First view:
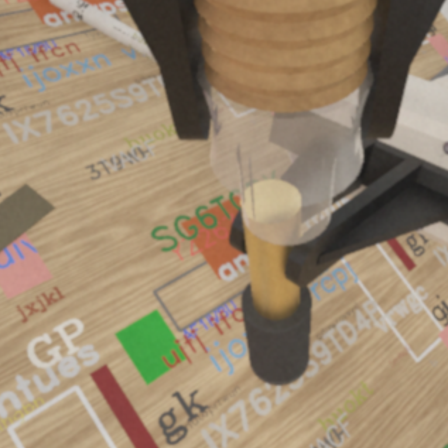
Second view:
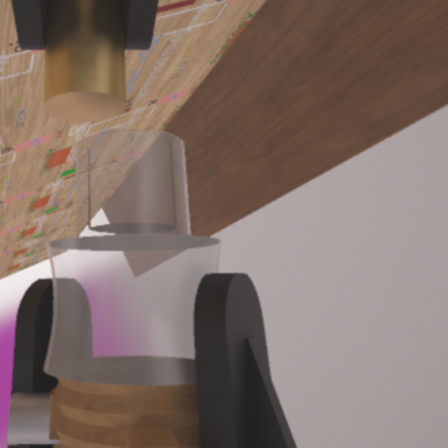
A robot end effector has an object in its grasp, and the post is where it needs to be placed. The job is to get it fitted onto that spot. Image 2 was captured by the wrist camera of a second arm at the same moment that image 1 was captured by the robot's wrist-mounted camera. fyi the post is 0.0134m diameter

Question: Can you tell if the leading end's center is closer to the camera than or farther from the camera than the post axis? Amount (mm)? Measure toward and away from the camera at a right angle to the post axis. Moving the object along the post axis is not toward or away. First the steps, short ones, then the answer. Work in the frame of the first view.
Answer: The first view: leading end at (286, 211), post at (271, 200)
The second view: leading end at (129, 145), post at (85, 108)
Let g be the gap along the axis, d the offset away from the first view's camera, and s the offset to the right in the first view
s ≈ 3.2 mm
In the first view it looks -2.3 mm out along the axis: 0.68 g + 0.73 d - 0.02 s = -2.3
In the second view it looks 6.3 mm out along the axis: 0.93 g - 0.29 d - 0.22 s = 6.3
Solving: g = 5.1 mm, d = -7.8 mm
=> Closer, 7.8 mm
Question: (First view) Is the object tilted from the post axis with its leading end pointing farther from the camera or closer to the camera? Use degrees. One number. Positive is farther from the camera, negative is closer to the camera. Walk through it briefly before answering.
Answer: Leading end at (286, 211)
30 mm back along its center line: (286, 84)
If it were straight, that would be at (284, 84)
The difference has a component of 0.0 px farther from the camera
At about 3.72 px/mm, that's 0.0 / 3.72 = 0.0 mm
Its rear end leans asin(0.0 / 30) = 0° that way
=> 0
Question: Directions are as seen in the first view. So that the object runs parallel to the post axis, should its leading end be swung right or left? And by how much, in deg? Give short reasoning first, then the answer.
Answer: Leading end at (286, 211)
30 mm back along its center line: (286, 84)
If it were straight, that would be at (284, 84)
The difference has a component of 1.5 px right
At about 6.36 px/mm, that's 1.5 / 6.36 = 0.2 mm
Its rear end leans asin(0.2 / 30) = 0° that way
=> 0°
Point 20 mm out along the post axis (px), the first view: (267, 129)
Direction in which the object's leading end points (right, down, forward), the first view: [0.00, 0.63, 0.78]
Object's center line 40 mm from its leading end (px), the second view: (139, 415)
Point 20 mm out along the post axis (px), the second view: (85, 233)
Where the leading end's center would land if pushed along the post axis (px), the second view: (128, 117)
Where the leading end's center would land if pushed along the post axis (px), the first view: (287, 227)
